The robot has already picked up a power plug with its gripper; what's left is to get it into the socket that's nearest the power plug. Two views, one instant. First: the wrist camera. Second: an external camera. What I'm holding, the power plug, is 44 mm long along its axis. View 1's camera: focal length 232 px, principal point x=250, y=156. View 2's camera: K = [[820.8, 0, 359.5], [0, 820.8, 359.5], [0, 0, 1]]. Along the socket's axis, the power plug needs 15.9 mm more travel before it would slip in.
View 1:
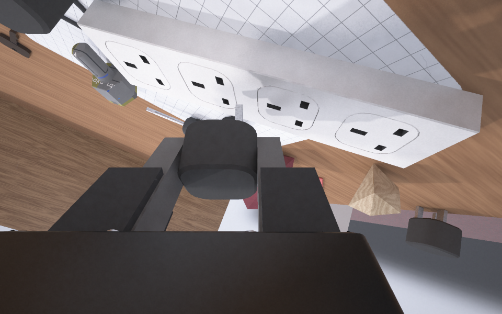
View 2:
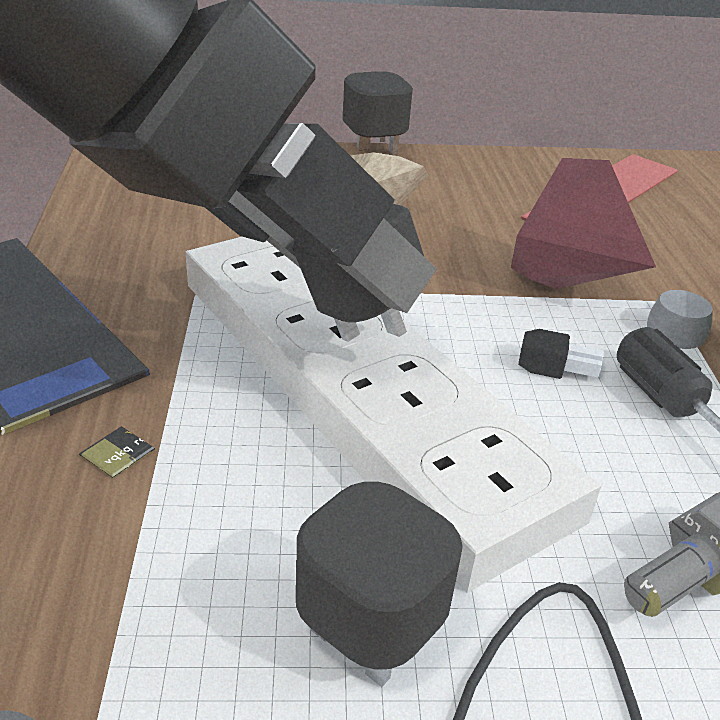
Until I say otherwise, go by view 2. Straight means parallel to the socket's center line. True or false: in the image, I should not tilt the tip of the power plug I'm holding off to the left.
False
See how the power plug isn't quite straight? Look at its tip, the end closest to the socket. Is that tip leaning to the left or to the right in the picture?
Right
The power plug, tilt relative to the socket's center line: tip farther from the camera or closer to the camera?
closer
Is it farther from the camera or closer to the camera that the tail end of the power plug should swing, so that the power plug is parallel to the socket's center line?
closer
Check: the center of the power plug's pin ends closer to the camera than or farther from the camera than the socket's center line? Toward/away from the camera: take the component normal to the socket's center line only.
farther
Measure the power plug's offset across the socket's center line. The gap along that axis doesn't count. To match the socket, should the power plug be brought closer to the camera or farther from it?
Closer
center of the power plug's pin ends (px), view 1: x=225, y=120
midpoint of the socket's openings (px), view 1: x=209, y=88
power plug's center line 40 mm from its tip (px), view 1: x=220, y=178
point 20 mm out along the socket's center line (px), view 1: x=195, y=114
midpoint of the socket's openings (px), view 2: x=399, y=388
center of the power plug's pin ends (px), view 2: x=386, y=329
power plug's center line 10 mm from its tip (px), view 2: x=378, y=306
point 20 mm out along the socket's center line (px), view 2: x=404, y=346
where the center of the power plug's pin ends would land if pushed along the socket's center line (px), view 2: x=383, y=361
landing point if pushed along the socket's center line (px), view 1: x=234, y=99
